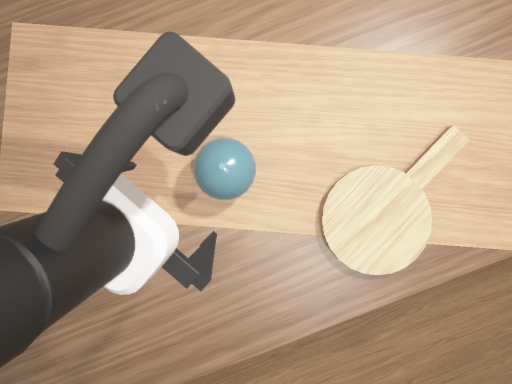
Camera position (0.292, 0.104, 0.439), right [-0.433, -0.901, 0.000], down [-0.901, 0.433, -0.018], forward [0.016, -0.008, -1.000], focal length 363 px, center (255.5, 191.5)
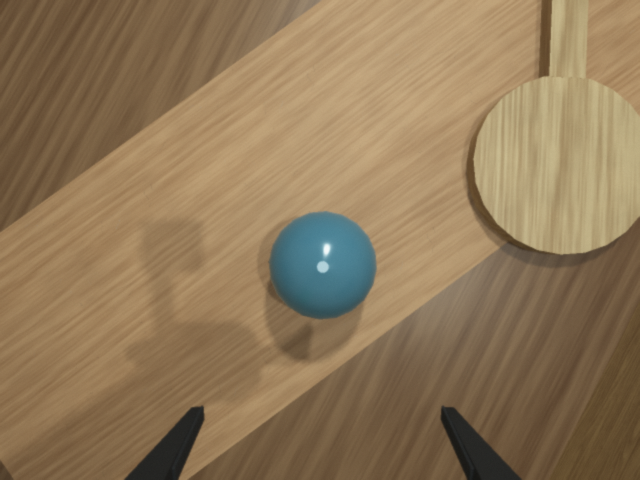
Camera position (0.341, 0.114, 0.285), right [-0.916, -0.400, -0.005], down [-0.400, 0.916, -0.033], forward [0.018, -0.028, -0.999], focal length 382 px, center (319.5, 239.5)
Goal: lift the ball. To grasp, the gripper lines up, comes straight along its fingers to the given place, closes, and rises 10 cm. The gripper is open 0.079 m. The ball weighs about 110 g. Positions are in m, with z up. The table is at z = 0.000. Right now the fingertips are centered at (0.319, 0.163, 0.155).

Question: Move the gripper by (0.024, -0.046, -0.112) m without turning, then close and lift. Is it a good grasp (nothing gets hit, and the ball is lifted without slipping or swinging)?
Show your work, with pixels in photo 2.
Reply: Open fingertips: (253, 255) and (378, 255)
Their height above the table: 0.043 m
Way in: clear.
The fingers overlap it by 0.028 m from their tips.
Width at the pads: 0.066 m
Once gripped, the pads press on it about 15° from head-on.
Weight: about 110 g
Center of mass: (322, 264)
The pads can hold that.
Answer: Yes.

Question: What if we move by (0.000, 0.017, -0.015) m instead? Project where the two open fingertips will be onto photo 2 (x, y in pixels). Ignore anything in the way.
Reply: (197, 438) and (409, 438)

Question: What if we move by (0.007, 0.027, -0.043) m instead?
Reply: (194, 420) and (371, 420)

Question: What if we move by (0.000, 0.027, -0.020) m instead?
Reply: (192, 454) and (397, 455)

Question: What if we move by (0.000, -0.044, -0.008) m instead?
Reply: (261, 289) and (482, 288)

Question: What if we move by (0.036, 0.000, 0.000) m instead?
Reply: (107, 368) and (342, 368)

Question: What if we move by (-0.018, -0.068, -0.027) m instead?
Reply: (331, 248) and (525, 248)
